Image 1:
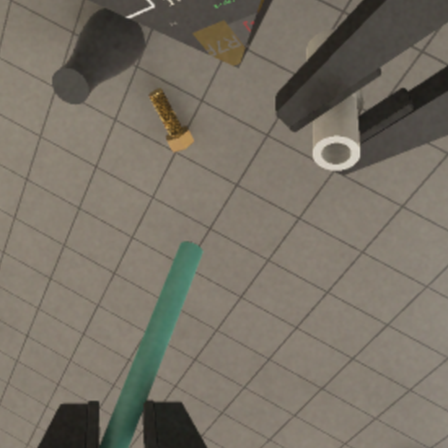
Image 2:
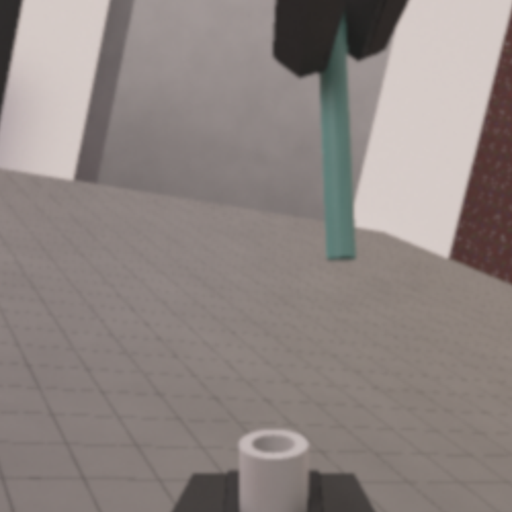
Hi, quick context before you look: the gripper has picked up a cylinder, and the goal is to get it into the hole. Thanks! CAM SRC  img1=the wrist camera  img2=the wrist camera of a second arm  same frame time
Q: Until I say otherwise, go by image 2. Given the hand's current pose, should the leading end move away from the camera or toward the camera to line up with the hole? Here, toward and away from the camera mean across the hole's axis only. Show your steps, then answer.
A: Image 2: leading end at (341, 259), hole at (273, 443)
Image 1: leading end at (192, 247), hole at (336, 153)
Let g be the gap along the axis, d the offset away from image 2's camera, and s the offset to the right in image 2
s ≈ 10.1 mm
In image 2 it looks 29.6 mm out along the axis: 0.91 g + 0.41 d - 0.02 s = 29.6
In image 1 it looks -29.3 mm across the axis (right is positive): -0.85 d - 0.53 s = -29.3
Solving: g = 20.1 mm, d = 28.2 mm
So: toward

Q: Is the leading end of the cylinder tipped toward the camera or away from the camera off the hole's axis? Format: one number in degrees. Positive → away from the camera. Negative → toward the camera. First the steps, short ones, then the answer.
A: If it were straight, the cylinder would be seen about 78° from end-on
It's seen about 97° from end-on
Its back end leans 97 - 78 = 19° away from the camera, so its leading end points toward the camera
So: -19

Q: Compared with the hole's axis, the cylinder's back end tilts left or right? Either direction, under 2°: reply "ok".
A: left

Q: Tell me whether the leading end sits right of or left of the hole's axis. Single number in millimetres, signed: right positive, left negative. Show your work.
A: Leading end at (341, 259), hole at (273, 443)
Gap along the axis ≈ 20.0 mm
Pushed straight in, it lands at (340, 374)
Its miss has a component of 65.4 px right
Scale that way ≈ 6.47 px/mm
Offset = 65.4 / 6.47 = 10.1 mm
So: +10.1
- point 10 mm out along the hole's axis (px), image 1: (337, 187)
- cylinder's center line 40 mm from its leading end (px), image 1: (118, 436)
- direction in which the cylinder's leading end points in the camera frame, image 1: [0.38, -0.81, 0.46]
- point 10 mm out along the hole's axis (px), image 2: (273, 374)
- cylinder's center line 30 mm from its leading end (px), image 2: (333, 87)
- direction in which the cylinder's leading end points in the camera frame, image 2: [0.03, 0.98, -0.18]
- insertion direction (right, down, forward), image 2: [0.00, 0.99, 0.16]
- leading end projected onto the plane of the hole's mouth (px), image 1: (202, 179)

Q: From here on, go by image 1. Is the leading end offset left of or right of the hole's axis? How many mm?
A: left, 28.1 mm

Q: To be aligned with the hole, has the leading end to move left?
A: no
